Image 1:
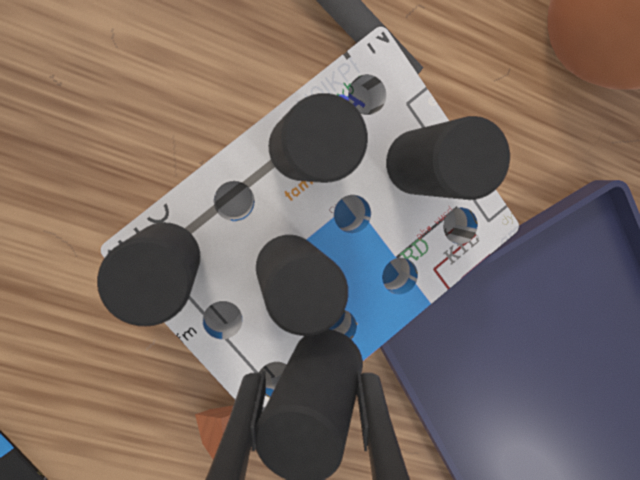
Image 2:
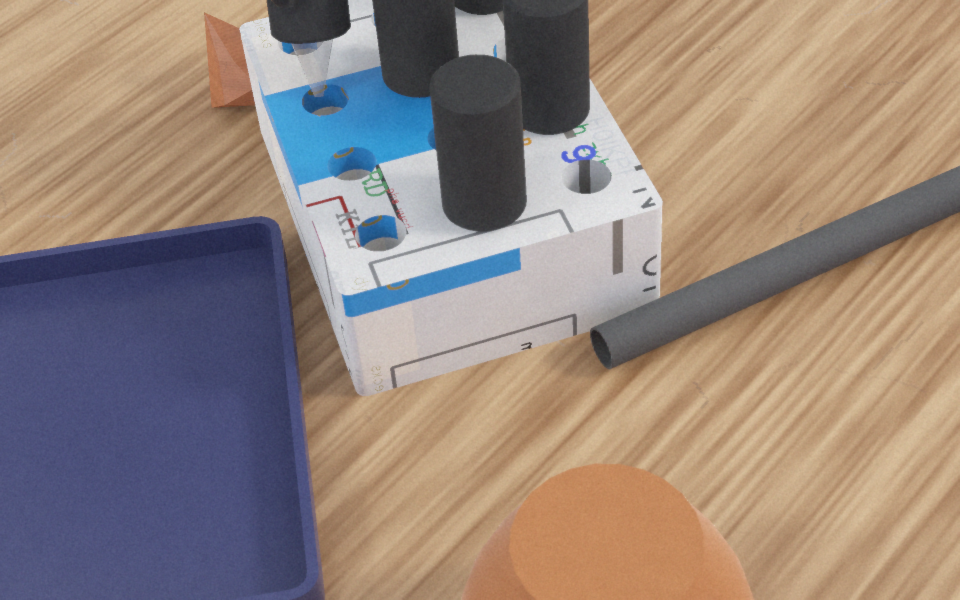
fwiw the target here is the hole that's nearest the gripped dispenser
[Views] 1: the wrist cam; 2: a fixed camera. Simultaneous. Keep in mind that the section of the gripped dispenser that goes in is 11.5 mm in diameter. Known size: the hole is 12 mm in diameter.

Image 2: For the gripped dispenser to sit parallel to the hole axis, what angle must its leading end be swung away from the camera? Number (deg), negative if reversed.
23

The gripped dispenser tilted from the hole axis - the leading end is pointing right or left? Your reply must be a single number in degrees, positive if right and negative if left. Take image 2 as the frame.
-3

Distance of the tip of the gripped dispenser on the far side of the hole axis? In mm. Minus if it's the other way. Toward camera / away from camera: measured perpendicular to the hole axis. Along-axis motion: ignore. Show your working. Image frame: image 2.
Image 2: leading end at (318, 95), hole at (325, 99)
Image 1: leading end at (337, 333), hole at (338, 327)
Let g be the gap along the axis, d the offset away from image 2's camera, and s the offset to the right in image 2
s ≈ -1.4 mm
In image 2 it looks 1.2 mm out along the axis: 0.77 g + 0.64 d = 1.2
In image 1 it looks -1.4 mm across the axis (right is positive): -1.0 d + 0.09 s = -1.4
Solving: g = 0.5 mm, d = 1.3 mm
So: 1.3
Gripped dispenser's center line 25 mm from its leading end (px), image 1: (322, 376)
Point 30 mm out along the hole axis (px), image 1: (363, 362)
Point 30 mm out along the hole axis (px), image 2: (309, 4)
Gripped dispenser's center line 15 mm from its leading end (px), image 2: (311, 37)
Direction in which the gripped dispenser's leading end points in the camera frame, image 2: [0.08, 0.91, 0.40]
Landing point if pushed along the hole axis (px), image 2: (319, 97)
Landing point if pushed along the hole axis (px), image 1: (337, 333)

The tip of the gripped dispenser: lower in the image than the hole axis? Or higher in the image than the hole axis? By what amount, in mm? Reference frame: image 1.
1.9 mm lower

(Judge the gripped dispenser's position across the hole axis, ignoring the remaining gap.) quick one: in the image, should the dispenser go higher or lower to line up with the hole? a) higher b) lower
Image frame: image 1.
a
